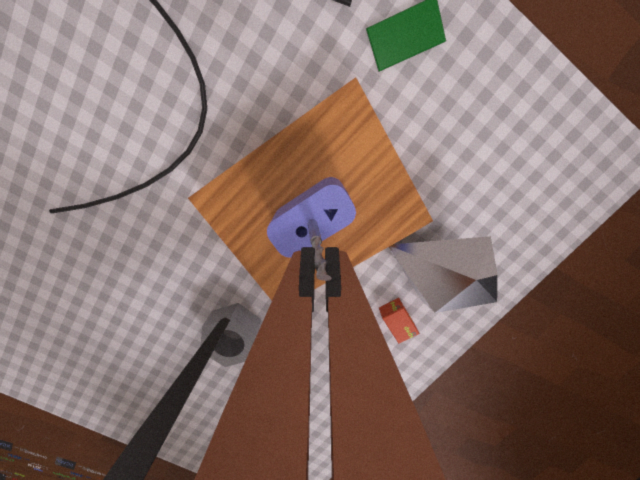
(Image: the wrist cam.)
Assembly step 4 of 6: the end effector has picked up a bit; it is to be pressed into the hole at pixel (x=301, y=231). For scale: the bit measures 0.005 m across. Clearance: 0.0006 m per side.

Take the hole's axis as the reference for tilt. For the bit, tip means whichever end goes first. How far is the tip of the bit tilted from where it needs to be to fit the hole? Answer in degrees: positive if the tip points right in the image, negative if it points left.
-5°

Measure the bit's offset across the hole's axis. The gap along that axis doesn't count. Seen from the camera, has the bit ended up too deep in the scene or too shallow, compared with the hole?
Too shallow

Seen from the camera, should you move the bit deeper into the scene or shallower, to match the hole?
Deeper

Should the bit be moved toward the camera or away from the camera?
away from the camera

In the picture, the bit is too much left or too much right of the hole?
Too much right

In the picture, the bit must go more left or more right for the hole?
More left

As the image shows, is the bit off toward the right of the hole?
Yes
